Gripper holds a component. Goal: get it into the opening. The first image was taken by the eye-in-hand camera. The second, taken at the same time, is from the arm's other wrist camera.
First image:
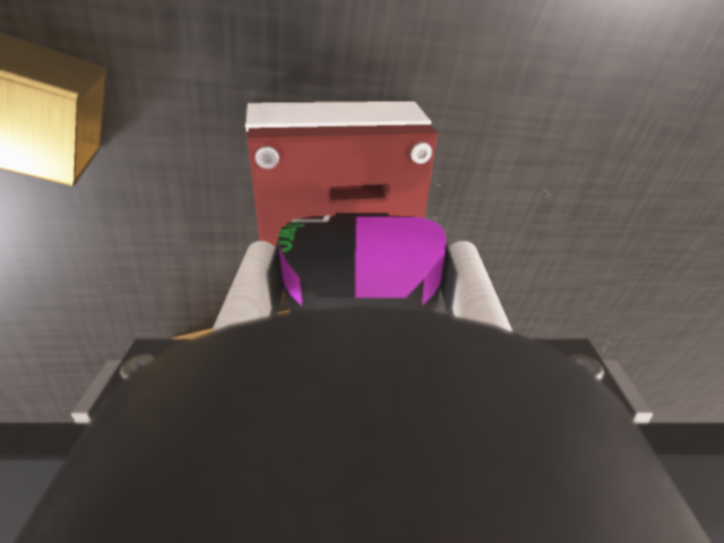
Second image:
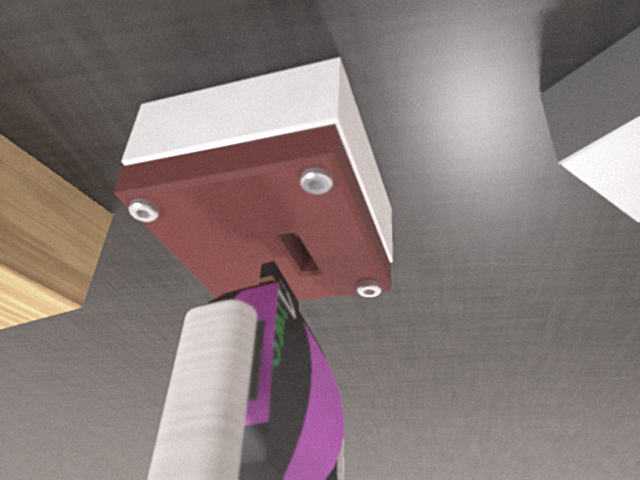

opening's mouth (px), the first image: (358, 193)
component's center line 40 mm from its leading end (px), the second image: (269, 427)
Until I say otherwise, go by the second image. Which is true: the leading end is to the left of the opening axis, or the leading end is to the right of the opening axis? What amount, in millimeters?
left, 4.1 mm
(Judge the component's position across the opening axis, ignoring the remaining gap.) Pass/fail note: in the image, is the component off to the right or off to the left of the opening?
Off to the left
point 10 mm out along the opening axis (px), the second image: (296, 288)
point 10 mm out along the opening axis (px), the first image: (363, 208)
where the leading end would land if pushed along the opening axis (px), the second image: (283, 257)
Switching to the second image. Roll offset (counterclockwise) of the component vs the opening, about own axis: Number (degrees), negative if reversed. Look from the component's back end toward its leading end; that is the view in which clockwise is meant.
+2
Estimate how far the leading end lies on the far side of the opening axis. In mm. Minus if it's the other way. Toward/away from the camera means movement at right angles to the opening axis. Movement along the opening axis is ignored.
+1.7
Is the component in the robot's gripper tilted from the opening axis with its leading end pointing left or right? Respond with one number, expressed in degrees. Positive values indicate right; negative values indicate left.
-1
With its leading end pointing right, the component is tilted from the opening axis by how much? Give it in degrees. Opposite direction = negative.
-1
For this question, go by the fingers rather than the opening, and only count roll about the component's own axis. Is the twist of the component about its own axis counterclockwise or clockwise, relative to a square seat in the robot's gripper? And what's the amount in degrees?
0°
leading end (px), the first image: (361, 217)
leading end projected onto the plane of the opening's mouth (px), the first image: (358, 205)
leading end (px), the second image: (280, 282)
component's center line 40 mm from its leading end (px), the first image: (361, 284)
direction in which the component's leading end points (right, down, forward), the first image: [0.00, -0.54, 0.84]
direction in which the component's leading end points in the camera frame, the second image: [0.02, -0.70, 0.72]
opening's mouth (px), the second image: (299, 256)
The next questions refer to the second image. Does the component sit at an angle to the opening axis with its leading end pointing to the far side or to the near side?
far side
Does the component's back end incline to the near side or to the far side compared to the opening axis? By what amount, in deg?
near side, 12°
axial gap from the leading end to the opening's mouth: 7.8 mm
